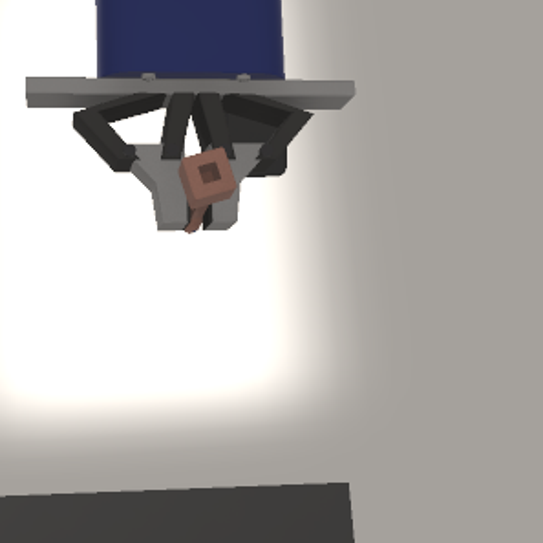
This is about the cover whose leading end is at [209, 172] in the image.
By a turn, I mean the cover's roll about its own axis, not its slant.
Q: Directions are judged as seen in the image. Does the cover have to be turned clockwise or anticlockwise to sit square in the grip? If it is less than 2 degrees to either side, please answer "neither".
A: Clockwise
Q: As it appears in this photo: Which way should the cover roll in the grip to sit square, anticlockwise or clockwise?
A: Clockwise
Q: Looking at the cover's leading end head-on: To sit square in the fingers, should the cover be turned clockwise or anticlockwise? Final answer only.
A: Clockwise
